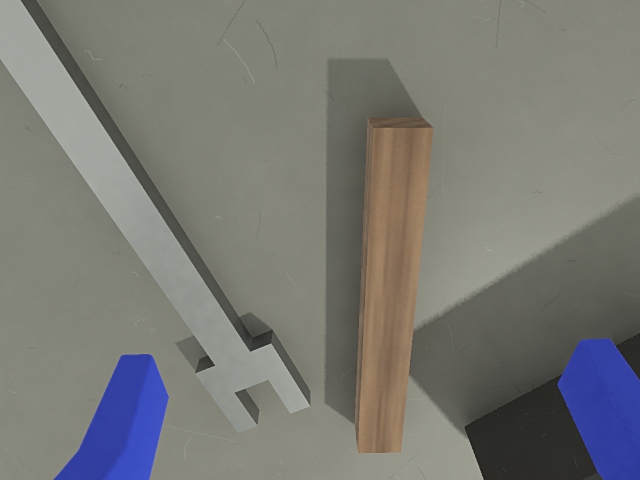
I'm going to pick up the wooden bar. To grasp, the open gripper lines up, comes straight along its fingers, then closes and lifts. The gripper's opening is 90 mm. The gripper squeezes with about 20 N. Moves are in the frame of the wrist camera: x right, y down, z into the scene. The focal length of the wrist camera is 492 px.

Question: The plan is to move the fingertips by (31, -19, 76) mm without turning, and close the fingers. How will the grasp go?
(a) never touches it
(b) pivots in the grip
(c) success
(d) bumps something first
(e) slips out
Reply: c
